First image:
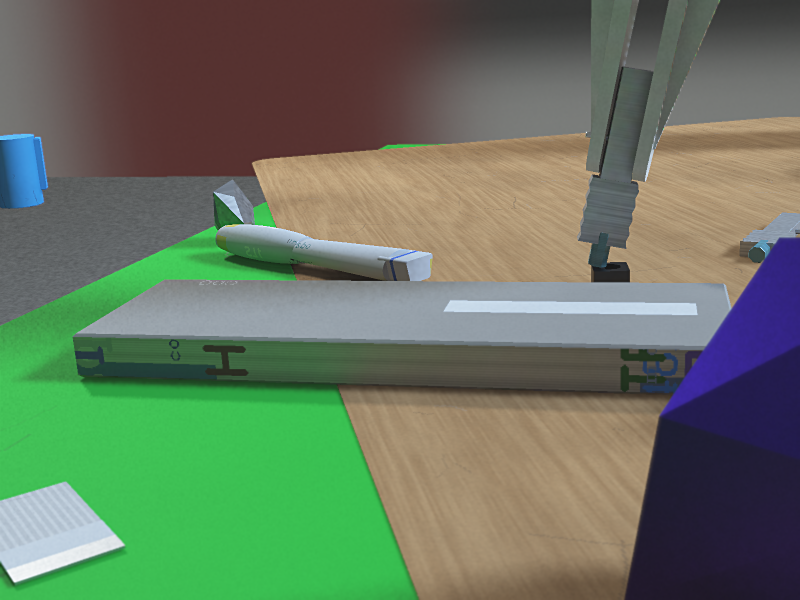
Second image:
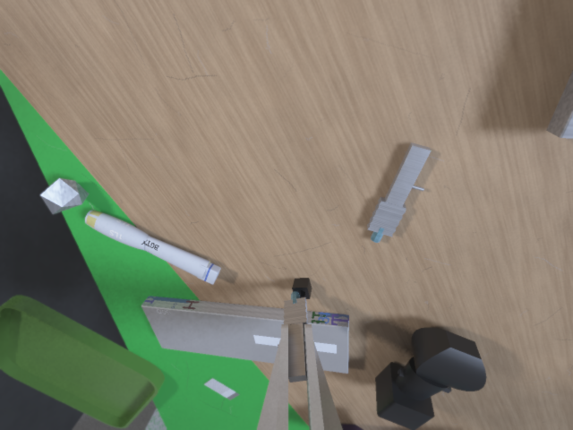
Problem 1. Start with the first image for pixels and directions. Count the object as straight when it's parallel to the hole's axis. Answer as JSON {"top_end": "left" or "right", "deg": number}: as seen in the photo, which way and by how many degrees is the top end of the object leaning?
{"top_end": "right", "deg": 12}
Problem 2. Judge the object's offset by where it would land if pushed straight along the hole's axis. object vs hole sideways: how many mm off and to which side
3.3 mm, left
